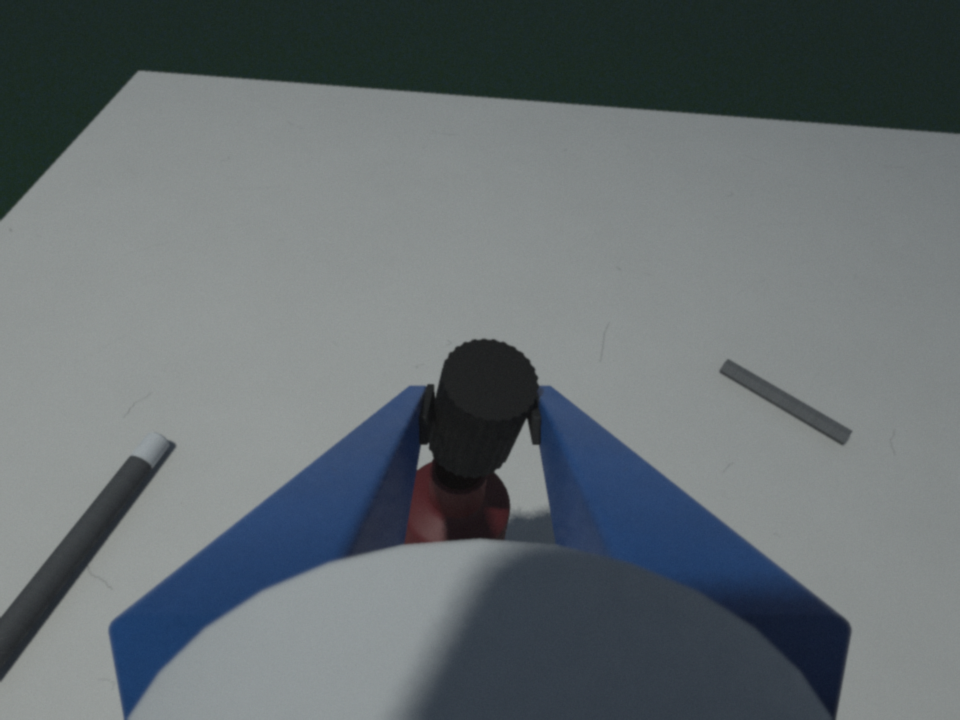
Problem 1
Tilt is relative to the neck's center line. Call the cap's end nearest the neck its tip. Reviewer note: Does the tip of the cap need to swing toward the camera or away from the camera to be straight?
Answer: The tip needs to swing 8° toward the camera.
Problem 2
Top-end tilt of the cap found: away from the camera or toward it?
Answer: The top end is tilted 8° toward the camera.
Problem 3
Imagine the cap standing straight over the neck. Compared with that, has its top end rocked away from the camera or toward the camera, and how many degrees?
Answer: Toward the camera, 8 degrees.
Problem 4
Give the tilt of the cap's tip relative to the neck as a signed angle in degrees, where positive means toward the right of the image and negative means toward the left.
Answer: -7°
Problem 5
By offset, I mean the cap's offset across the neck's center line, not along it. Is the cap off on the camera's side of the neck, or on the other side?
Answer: the other side
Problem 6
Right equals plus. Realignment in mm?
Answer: -2.1 mm
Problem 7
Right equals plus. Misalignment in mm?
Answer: 2.1 mm
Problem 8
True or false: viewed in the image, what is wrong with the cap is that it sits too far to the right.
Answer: True
